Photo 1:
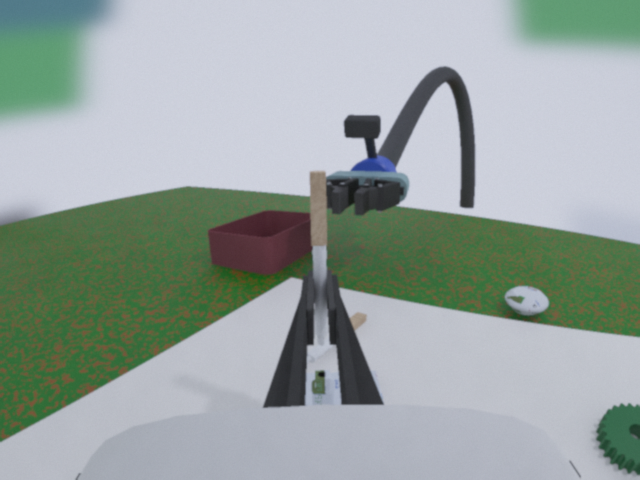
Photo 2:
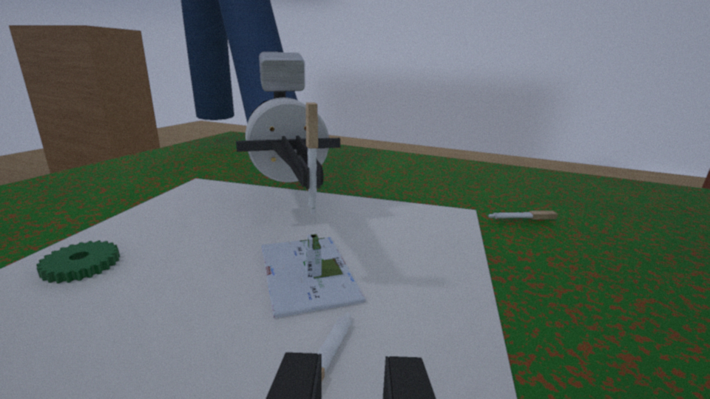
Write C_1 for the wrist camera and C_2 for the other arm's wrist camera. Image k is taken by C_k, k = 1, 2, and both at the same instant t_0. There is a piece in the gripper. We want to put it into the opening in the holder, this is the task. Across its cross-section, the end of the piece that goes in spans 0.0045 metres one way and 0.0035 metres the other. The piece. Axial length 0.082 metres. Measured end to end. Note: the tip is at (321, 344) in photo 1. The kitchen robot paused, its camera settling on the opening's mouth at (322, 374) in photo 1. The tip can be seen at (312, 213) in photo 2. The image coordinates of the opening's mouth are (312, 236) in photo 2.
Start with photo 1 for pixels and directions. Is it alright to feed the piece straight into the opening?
Yes. It's lined up and straight, so guide it straight in.
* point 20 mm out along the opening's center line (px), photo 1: (321, 343)
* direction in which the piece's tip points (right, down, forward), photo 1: [0.02, 0.96, 0.28]
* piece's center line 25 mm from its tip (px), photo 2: (312, 182)
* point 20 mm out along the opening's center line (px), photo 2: (312, 212)
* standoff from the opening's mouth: 19 mm
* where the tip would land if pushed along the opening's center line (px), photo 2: (312, 236)
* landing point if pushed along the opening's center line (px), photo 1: (322, 374)
